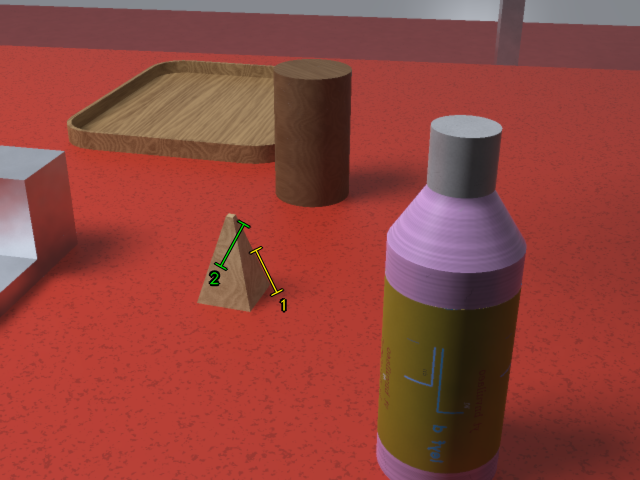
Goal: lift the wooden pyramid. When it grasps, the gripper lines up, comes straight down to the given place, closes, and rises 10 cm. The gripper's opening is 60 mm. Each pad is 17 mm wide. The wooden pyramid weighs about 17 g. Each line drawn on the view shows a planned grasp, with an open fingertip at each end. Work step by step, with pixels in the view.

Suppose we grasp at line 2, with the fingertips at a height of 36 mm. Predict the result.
Open fingertips: (220, 266) and (243, 224)
Way in: clear.
The fingers overlap it by 20 mm from their tips.
Width at the pads: 17 mm
Once gripped, the pads press on it about 15° from head-on.
Weight: about 17 g
Center of mass: (233, 272), 0 mm horizontally from the middle of where it's gripped
The pads can hold that.
Answer: It's held firmly, and lifts cleanly.
